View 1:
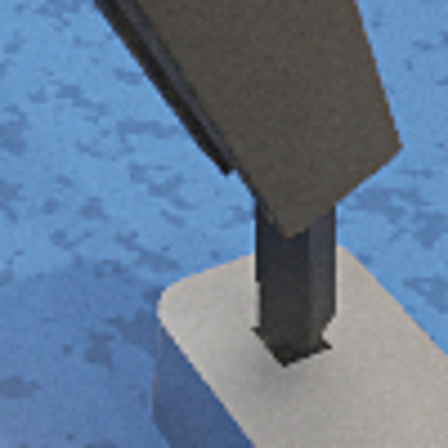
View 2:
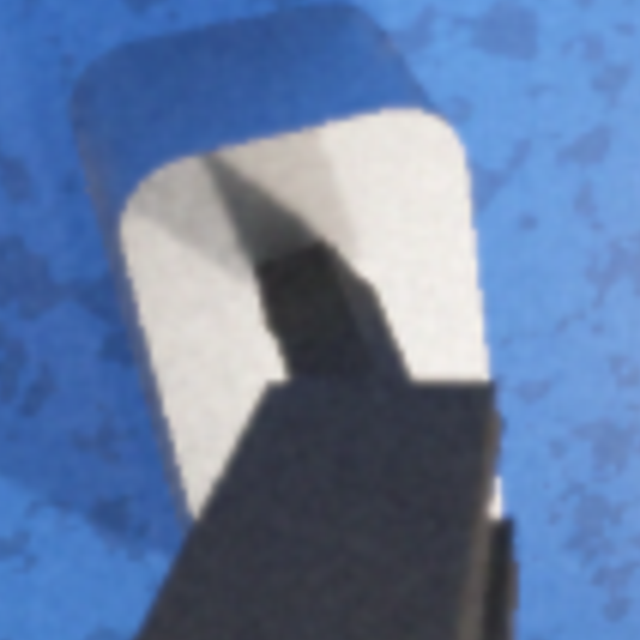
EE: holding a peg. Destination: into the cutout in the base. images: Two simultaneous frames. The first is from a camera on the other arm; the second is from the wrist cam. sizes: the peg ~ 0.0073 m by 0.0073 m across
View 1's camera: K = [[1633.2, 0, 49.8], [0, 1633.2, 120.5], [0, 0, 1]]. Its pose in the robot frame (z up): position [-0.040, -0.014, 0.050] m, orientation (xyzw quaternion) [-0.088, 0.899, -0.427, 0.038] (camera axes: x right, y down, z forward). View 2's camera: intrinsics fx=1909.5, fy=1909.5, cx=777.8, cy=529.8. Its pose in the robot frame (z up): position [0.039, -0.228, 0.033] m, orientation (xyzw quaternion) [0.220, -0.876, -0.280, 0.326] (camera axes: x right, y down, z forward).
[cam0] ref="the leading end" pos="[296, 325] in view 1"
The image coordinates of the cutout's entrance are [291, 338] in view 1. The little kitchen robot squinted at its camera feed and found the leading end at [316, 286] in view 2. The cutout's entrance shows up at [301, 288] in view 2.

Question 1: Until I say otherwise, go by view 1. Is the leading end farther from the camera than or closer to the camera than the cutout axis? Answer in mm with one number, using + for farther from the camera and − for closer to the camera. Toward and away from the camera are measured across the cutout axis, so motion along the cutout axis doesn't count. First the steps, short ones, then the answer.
View 1: leading end at [296, 325], cutout at [291, 338]
View 2: leading end at [316, 286], cutout at [301, 288]
Let g be the gap along the axis, d the offset away from view 1's camera, and s the offset to the right in view 1
s ≈ 0.4 mm
In view 1 it looks 1.7 mm out along the axis: 0.69 g + 0.72 d = 1.7
In view 2 it looks 0.4 mm out along the axis: 0.61 g - 0.48 d + 0.63 s = 0.4
Solving: g = 1.2 mm, d = 1.2 mm
Answer: 1.2

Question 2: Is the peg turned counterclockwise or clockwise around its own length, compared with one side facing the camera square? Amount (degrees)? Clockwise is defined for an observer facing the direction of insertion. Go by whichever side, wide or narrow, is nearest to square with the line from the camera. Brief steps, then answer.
Across its leading end, its midline runs from [270, 316] to [323, 334]
Square to the camera, that would run from [268, 325] to [325, 325]
So it's rolled about 26° clockwise
Answer: 26° clockwise

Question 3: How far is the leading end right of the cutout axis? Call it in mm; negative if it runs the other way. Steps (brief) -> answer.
Leading end at [296, 325], cutout at [291, 338]
Gap along the axis ≈ 1.1 mm
Pushed straight in, it lands at [295, 331]
Its miss has a component of 3.5 px right
Scale that way ≈ 7.88 px/mm
Offset = 3.5 / 7.88 = 0.4 mm
Answer: 0.4

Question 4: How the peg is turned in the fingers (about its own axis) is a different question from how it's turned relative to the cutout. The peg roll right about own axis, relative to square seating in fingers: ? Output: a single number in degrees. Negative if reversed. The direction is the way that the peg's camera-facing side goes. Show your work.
Across its leading end, its midline runs from [270, 316] to [323, 334]
Square in the fingers, that would run from [281, 308] to [312, 343]
So it's rolled about 31° right
Answer: 31

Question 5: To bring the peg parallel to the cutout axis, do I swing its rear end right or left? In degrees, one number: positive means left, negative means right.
-6

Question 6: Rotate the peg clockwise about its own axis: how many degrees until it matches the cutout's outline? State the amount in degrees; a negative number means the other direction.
31

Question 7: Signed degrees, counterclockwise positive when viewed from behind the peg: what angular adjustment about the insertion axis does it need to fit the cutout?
-31
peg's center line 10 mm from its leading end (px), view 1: [295, 268]
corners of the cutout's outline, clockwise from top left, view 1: [250, 328], [299, 309], [332, 347], [282, 367]
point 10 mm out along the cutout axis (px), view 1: [299, 282]
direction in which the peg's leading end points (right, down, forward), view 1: [0.10, 0.78, 0.61]
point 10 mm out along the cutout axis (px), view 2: [335, 354]
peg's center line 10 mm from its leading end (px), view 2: [340, 348]
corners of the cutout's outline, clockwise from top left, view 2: [251, 264], [337, 243], [348, 312], [265, 333]
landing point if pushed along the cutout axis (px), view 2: [312, 279]

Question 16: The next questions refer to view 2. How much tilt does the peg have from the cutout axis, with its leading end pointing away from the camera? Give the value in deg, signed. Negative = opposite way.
5

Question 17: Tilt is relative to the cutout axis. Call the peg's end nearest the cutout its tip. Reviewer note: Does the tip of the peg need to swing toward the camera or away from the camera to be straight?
The tip needs to swing 5° toward the camera.
